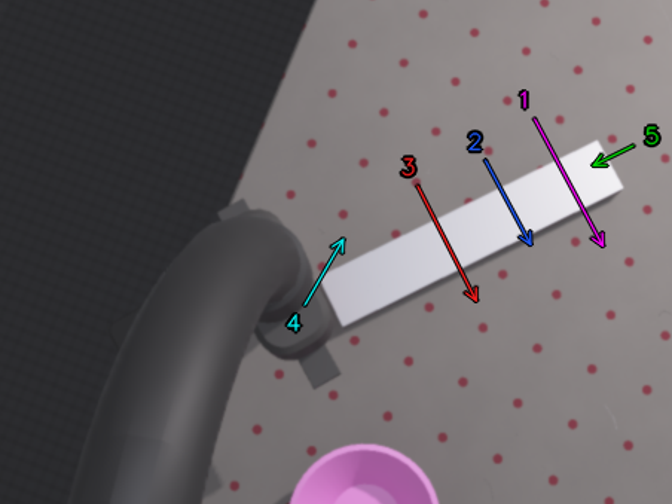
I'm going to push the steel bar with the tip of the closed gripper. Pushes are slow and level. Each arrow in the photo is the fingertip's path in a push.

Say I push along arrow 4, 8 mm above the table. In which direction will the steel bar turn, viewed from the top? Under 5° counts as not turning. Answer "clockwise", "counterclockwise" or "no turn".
clockwise
